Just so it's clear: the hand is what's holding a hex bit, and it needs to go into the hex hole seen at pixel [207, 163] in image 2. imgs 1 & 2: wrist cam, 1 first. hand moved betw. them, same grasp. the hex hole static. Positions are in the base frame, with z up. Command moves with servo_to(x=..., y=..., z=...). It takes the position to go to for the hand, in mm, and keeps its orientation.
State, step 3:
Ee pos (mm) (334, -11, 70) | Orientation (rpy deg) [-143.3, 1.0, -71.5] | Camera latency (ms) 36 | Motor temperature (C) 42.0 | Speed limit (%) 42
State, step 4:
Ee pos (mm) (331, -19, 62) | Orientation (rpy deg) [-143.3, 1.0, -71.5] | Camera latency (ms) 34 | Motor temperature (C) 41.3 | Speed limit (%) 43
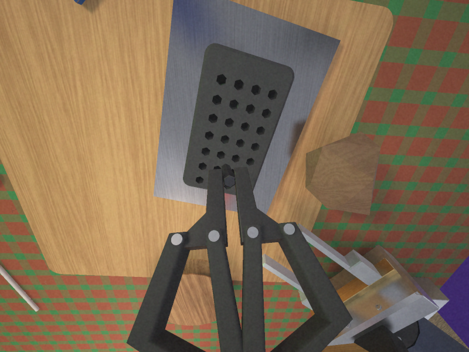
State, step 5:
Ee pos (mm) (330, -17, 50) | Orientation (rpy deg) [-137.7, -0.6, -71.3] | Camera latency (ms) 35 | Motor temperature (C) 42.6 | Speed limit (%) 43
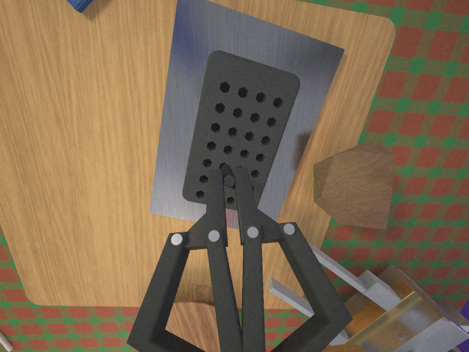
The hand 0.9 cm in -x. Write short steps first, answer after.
Now at (330, -17, 50)
Move by (-9, 0, 0)
x: 330 - 9 = 321
y: -17 + 0 = -17
z: 50 + 0 = 50
Answer: servo_to(x=321, y=-17, z=50)

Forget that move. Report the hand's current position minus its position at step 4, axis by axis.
(-1, 2, -12)
